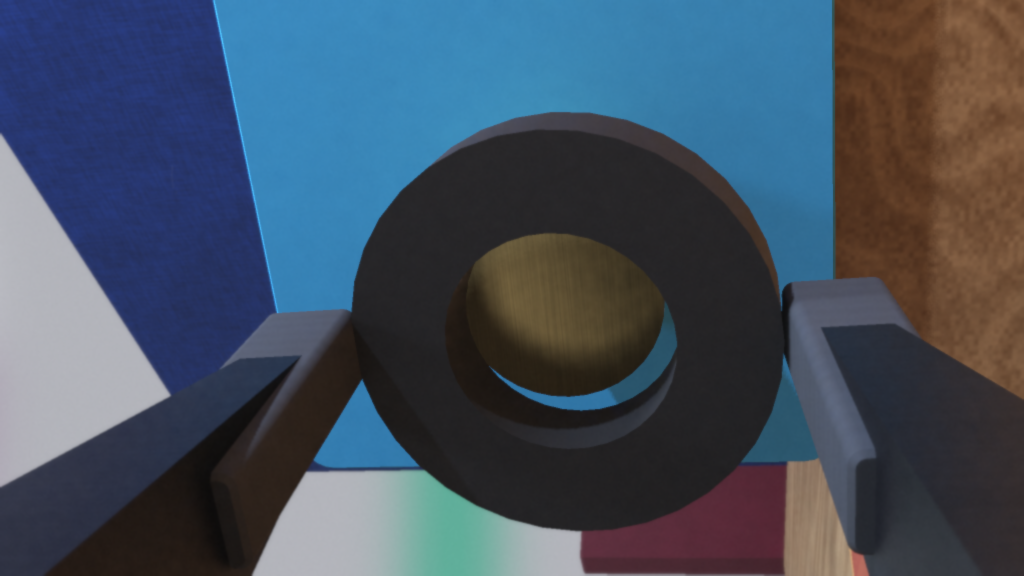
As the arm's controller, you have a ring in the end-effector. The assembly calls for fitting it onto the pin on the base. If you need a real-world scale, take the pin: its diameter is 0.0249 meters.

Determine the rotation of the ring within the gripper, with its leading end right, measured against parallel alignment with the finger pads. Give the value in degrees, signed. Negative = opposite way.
+5
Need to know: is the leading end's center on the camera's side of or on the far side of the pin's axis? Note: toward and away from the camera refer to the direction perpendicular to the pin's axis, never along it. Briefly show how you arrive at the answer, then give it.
Leading end at [571, 312], pin at [559, 303]
Gap along the axis ≈ 3.4 mm
Pushed straight on, it lands at [574, 302]
Its miss has a component of 5.4 px towards the camera
Scale that way ≈ 7.74 px/mm
Offset = 5.4 / 7.74 = 0.7 mm
=> Camera's side
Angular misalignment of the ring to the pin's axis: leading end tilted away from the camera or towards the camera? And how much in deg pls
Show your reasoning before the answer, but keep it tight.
If it were straight, the ring would be seen about 23° from end-on
It's seen about 24° from end-on
Its back end leans 24 - 23 = 1° away from the camera, so its leading end points towards the camera
=> Towards, 1°
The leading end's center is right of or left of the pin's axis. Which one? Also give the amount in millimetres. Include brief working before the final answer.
Leading end at [571, 312], pin at [559, 303]
Gap along the axis ≈ 3.4 mm
Pushed straight on, it lands at [574, 302]
Its miss has a component of 14.2 px right
Scale that way ≈ 8.38 px/mm
Offset = 14.2 / 8.38 = 1.7 mm
=> Right, 1.7 mm
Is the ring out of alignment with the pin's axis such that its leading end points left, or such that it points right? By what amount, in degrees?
Right, 2°
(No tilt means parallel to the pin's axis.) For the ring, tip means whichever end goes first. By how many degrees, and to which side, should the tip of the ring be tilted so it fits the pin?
2° to the left
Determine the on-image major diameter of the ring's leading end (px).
406 px
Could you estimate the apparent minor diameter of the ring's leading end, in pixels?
369 px
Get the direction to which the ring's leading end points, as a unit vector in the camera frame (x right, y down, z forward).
[0.21, -0.36, 0.91]
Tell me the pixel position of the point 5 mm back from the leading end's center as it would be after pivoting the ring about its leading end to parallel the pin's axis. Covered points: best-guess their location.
[566, 329]
